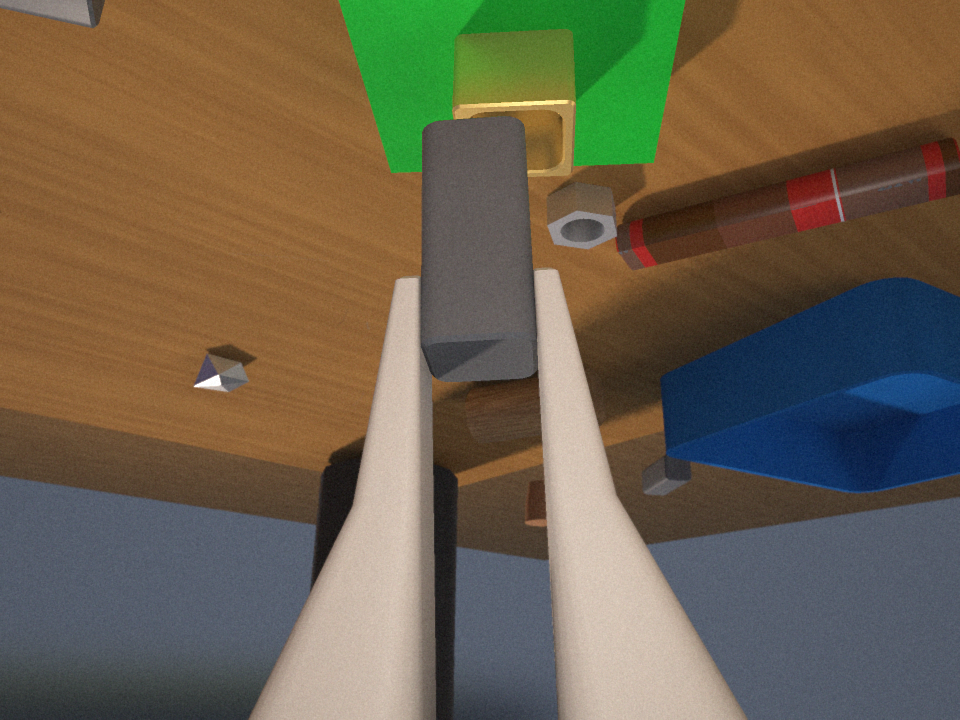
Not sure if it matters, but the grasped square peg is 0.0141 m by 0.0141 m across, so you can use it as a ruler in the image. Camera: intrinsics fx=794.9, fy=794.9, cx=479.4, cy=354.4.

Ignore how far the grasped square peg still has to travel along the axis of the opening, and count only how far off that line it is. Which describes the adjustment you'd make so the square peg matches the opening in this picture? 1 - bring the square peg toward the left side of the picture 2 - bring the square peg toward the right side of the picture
2
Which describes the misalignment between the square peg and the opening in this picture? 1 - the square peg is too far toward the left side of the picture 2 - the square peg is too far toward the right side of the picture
1
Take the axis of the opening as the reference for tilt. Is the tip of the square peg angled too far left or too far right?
Too far left
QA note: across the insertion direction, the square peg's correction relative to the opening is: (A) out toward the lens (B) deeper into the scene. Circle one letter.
B
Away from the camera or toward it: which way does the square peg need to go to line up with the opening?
away
